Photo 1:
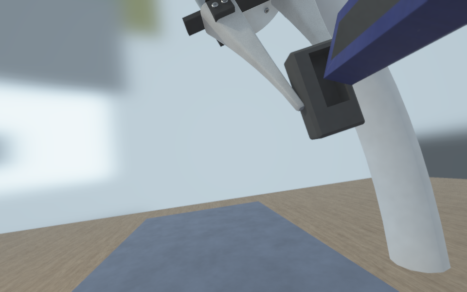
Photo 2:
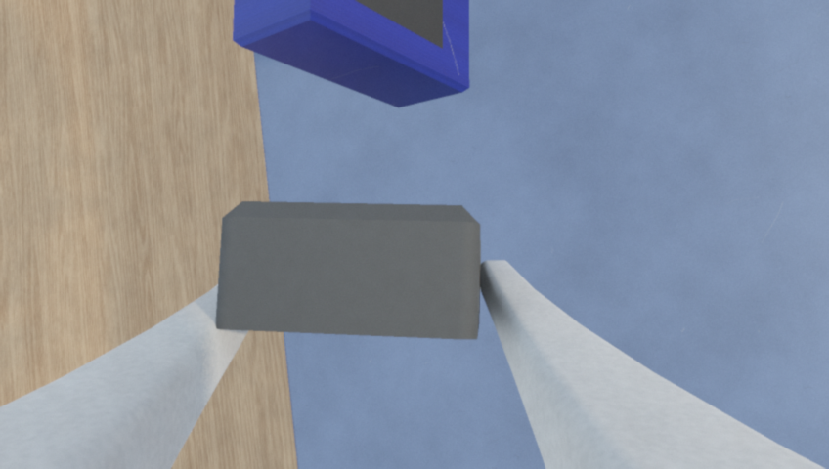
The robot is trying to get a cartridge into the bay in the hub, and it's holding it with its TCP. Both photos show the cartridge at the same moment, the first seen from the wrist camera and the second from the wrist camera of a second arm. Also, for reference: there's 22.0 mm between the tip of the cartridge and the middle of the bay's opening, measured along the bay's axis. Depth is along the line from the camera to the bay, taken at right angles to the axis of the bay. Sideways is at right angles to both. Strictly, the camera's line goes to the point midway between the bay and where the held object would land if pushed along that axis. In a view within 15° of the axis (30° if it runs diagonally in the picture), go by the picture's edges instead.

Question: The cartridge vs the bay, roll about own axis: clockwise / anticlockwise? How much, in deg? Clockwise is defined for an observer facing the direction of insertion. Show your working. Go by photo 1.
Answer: Across its tip, its midline runs from (331, 46) to (356, 53)
Matched to the bay, that would run from (331, 53) to (355, 46)
So it's rolled about 32° clockwise
Final answer: 32 deg clockwise
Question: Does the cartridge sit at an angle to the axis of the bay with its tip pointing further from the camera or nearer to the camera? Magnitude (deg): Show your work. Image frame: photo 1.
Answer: Tip at (343, 50)
30 mm back along its center line: (388, 11)
If it were straight, that would be at (386, 11)
The difference has a component of 2.0 px further from the camera
At about 2.58 px/mm, that's 2.0 / 2.58 = 0.8 mm
Its back end leans asin(0.8 / 30) = 2° that way, so its tip points nearer to the camera
Final answer: 2 deg nearer
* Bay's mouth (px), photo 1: (329, 76)
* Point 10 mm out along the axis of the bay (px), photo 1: (337, 70)
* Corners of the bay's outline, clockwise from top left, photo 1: (308, 53), (332, 45), (351, 99), (327, 107)
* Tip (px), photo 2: (362, 71)
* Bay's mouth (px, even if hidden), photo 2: (358, 222)
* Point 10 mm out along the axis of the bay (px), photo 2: (360, 159)
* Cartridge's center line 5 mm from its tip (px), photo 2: (362, 39)
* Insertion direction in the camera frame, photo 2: [-0.03, 0.99, -0.10]
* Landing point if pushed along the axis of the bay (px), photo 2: (356, 217)
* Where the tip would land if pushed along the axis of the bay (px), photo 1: (325, 67)
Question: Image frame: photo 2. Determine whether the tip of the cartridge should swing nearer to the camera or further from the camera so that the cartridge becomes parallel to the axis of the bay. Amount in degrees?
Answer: 1 deg further
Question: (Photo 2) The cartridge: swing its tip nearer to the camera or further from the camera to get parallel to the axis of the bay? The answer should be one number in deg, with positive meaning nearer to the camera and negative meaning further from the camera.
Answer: -1
